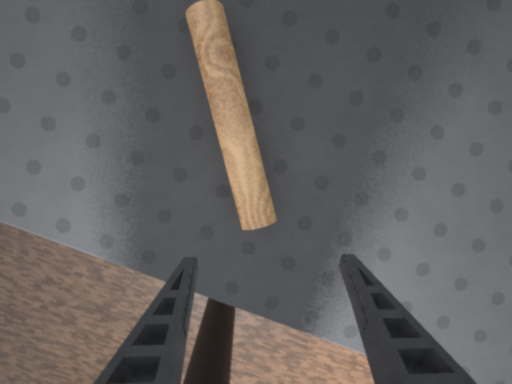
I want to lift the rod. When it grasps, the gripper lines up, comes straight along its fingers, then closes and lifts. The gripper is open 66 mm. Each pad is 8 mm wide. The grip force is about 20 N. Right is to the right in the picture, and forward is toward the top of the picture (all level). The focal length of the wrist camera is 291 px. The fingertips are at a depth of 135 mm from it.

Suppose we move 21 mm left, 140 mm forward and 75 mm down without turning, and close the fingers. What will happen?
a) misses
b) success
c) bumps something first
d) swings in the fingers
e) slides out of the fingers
a

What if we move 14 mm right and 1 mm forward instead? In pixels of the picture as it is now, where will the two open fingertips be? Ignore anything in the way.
(229, 259) and (370, 257)

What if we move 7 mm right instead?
(213, 262) and (355, 260)
